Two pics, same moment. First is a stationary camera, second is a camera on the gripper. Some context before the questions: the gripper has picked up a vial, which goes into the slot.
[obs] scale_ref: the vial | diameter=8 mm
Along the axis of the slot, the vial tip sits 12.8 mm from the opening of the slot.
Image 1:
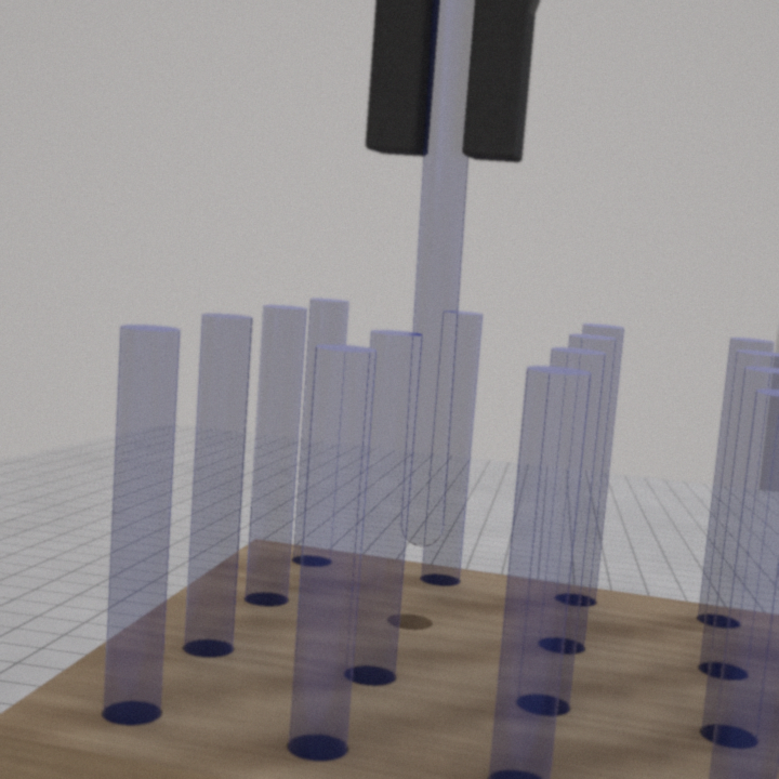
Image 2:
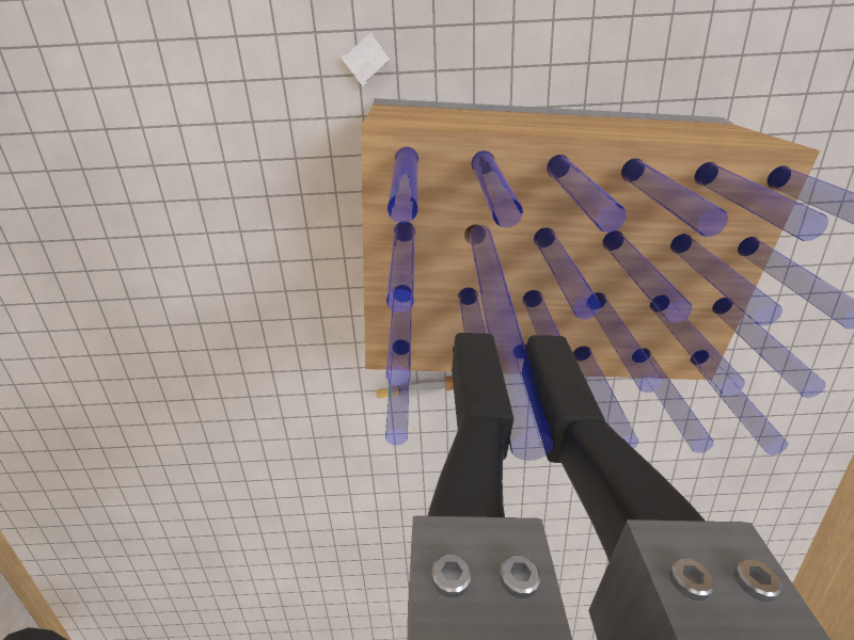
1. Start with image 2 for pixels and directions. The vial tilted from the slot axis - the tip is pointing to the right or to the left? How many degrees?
1 degree right
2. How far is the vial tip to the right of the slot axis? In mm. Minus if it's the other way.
+2.0
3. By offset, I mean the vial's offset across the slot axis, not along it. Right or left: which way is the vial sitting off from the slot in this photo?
right
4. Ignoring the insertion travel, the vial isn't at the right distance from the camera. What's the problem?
It's too close to the camera.
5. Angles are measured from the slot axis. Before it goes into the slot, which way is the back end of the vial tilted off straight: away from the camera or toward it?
The back end is tilted 2° away from the camera.
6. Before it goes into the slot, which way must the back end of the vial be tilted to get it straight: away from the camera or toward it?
The back end must be tilted 2° toward the camera.
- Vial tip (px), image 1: (421, 545)
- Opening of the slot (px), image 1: (409, 621)
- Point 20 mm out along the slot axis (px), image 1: (418, 515)
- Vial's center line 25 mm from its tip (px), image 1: (429, 414)
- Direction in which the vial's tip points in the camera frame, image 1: [-0.06, 0.98, 0.17]
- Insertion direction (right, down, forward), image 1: [-0.08, 0.99, 0.14]
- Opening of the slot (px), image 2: (474, 234)
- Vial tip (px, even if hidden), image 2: (479, 231)
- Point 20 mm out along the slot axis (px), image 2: (480, 255)
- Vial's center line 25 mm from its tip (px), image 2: (487, 263)
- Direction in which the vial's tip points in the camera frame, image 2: [0.00, -0.55, 0.83]
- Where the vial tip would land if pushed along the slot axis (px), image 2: (475, 219)
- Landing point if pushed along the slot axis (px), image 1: (415, 611)
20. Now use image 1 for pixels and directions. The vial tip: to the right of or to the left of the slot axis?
Right
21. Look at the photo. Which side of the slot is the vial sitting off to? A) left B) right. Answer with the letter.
B
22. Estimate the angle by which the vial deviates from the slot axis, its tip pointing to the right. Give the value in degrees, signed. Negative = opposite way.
+1
